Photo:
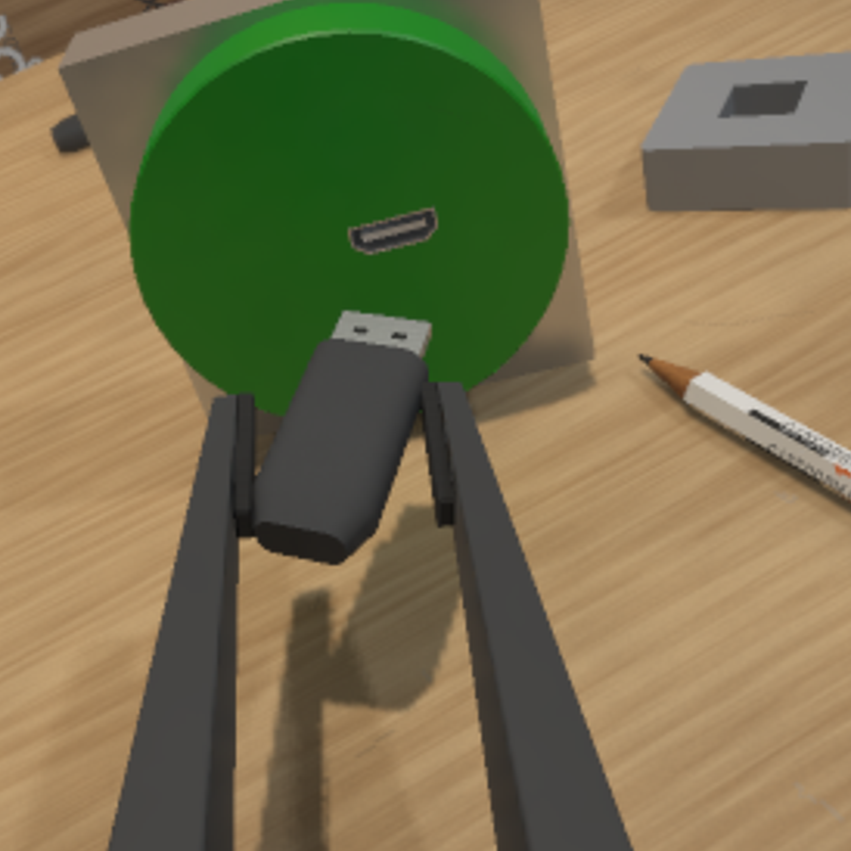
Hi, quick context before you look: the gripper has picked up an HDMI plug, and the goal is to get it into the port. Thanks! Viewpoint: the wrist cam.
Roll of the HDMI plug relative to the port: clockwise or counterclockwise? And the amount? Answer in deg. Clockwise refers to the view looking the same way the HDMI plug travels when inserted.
clockwise, 12 degrees

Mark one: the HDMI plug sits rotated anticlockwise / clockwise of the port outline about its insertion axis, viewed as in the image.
clockwise

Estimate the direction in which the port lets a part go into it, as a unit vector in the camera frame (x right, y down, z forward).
[0.01, -0.61, 0.79]

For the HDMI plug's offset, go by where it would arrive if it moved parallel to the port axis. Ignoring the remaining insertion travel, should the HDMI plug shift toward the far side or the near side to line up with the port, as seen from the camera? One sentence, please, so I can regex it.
It should shift toward the near side.

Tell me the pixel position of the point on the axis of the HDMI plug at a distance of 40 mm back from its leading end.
(309, 519)

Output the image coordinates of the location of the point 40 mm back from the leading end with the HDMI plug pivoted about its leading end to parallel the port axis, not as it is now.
(403, 492)

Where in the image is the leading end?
(387, 326)

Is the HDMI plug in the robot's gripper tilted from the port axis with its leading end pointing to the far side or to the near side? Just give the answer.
near side

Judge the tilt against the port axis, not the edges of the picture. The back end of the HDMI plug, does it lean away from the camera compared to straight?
Yes

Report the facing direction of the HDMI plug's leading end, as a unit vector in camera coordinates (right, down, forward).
[0.31, -0.71, 0.63]

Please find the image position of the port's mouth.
(394, 233)

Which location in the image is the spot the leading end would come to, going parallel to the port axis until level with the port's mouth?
(380, 250)

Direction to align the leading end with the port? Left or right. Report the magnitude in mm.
right, 2.7 mm

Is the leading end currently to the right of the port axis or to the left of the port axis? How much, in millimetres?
left, 2.7 mm
